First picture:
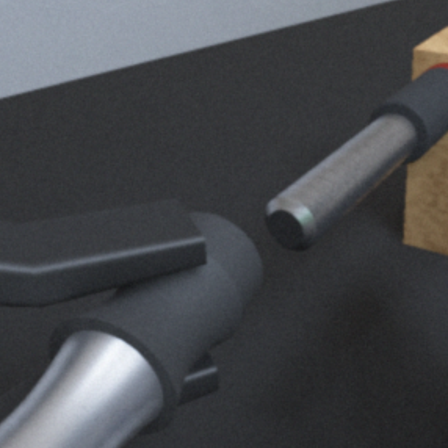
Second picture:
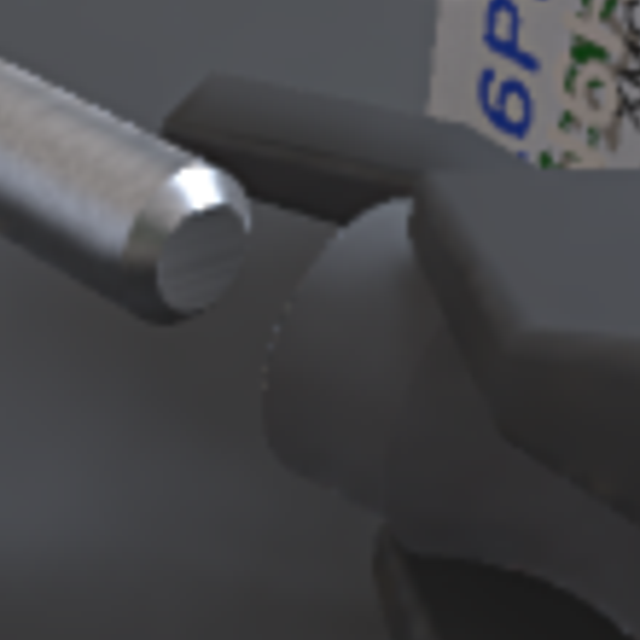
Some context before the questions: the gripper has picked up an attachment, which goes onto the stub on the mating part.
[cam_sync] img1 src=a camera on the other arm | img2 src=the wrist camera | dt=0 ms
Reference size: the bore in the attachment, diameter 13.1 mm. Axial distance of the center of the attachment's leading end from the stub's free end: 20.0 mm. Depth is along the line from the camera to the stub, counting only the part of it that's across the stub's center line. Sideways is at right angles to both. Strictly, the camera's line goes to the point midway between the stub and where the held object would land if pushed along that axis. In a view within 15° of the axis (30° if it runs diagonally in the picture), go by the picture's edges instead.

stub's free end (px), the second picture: (202, 257)
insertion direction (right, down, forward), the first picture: [0.49, -0.40, 0.77]
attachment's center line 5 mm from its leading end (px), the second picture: (415, 365)
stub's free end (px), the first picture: (285, 228)
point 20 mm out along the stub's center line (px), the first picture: (229, 276)
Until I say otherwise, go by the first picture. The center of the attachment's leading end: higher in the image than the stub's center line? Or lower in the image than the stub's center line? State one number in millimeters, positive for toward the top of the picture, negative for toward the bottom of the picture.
+4.3
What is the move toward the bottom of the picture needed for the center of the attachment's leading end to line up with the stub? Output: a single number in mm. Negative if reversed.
+4.3
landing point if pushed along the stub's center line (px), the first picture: (271, 213)
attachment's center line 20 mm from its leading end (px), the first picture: (156, 325)
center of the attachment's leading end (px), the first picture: (213, 258)
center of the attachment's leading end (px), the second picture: (356, 337)
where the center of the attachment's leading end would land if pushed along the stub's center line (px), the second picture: (169, 235)
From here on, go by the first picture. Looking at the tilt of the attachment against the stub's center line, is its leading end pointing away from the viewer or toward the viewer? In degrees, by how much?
4° away
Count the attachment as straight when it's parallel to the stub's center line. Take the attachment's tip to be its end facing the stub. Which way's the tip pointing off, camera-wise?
Away from the camera.
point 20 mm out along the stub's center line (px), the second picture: (388, 359)
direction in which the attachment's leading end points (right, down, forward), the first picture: [0.36, -0.46, 0.81]
